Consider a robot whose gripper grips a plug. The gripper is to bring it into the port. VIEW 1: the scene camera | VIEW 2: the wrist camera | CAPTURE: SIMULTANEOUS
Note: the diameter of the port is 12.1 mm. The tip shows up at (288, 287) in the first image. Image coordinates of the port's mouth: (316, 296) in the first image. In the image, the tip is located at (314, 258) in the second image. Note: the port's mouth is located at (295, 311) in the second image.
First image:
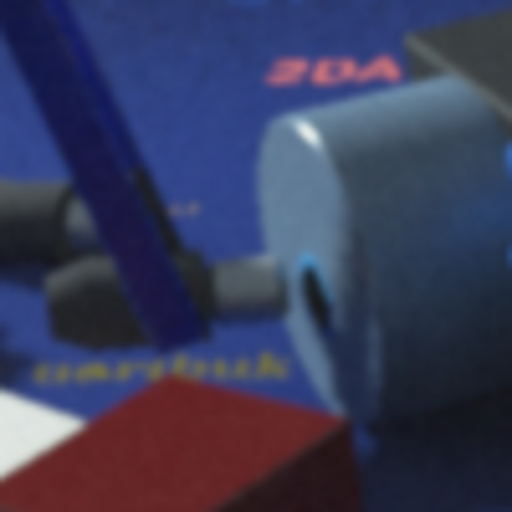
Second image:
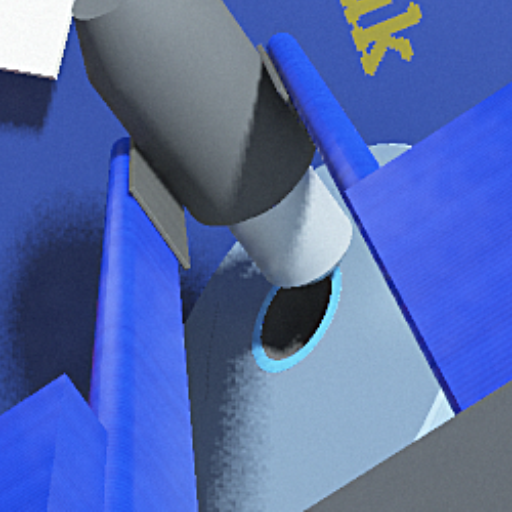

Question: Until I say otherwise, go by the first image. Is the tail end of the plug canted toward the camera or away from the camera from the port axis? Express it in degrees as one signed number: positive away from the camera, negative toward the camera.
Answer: 16.8
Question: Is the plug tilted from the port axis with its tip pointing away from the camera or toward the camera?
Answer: toward
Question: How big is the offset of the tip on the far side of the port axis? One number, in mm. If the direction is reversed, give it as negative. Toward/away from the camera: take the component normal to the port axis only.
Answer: 5.9
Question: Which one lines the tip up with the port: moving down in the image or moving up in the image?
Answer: down
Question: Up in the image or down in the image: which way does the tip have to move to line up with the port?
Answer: down
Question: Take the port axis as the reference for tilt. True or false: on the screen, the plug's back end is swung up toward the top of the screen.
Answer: True
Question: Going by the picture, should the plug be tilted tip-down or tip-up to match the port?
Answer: tip-up
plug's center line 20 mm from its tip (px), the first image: (172, 298)
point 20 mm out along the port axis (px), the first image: (207, 326)
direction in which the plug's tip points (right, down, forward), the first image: [0.99, -0.10, 0.09]
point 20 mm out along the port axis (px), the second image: (158, 227)
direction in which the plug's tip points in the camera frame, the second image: [0.55, 0.74, 0.40]
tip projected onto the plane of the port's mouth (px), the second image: (331, 269)
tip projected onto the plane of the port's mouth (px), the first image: (302, 284)
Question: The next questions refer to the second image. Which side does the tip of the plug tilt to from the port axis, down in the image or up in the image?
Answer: down
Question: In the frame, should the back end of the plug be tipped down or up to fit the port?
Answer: down
